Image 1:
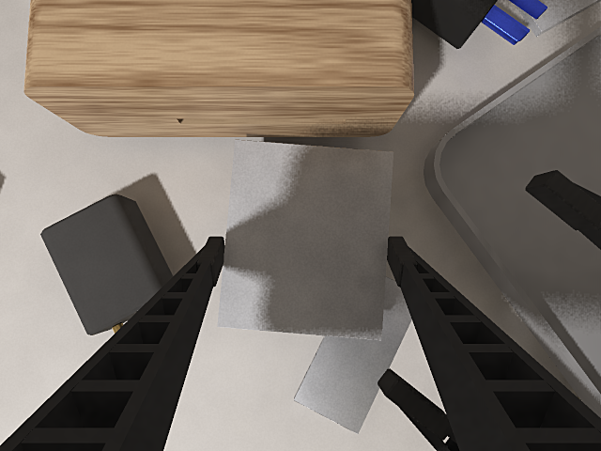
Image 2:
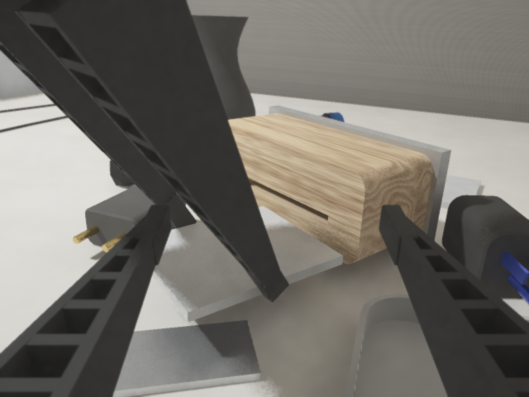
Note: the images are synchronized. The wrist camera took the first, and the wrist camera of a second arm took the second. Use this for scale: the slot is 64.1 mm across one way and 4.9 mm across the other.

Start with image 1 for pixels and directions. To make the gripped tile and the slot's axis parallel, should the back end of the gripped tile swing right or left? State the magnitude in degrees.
5 degrees right
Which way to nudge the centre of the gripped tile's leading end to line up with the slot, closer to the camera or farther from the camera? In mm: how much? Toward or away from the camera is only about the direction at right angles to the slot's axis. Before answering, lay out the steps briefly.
Image 1: leading end at (314, 147), slot at (262, 121)
Image 2: leading end at (298, 231), slot at (284, 199)
Let g be the gap along the axis, d the offset away from image 1's camera, and s the offset to the right in image 1
s ≈ 20.4 mm
In image 1 it looks 9.2 mm out along the axis: 0.93 g + 0.37 d - 0.03 s = 9.2
In image 2 it looks 17.4 mm across the axis (down is positive): 0.87 d + 0.5 s = 17.4
Solving: g = 7.3 mm, d = 8.3 mm
Final answer: 8.3 mm closer
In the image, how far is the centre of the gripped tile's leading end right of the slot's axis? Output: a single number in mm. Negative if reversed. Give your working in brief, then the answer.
Leading end at (314, 147), slot at (262, 121)
Gap along the axis ≈ 7.2 mm
Pushed straight in, it lands at (314, 129)
Its miss has a component of 51.8 px right
Scale that way ≈ 2.53 px/mm
Offset = 51.8 / 2.53 = 20.5 mm
Final answer: 20.5
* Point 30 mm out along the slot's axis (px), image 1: (261, 198)
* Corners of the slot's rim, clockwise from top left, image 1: (176, 118), (346, 118), (345, 123), (180, 123)
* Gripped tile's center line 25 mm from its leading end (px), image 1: (309, 208)
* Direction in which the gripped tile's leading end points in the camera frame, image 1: [0.08, -0.99, 0.07]
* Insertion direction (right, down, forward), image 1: [0.00, -1.00, 0.10]
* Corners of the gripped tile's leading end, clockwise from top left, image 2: (263, 205), (343, 255), (342, 263), (263, 213)
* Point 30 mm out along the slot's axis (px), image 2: (237, 212)
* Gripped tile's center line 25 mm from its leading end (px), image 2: (256, 245)
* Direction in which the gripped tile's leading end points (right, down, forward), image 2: [0.83, -0.21, 0.51]
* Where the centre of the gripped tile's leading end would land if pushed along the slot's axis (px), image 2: (309, 228)
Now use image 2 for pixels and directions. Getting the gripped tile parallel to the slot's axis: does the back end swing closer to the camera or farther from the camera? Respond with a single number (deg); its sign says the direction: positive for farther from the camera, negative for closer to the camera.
-5
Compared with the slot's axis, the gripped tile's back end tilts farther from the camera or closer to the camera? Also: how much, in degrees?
5 degrees farther
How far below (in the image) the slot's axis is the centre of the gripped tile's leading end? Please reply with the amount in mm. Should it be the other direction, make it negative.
18.1
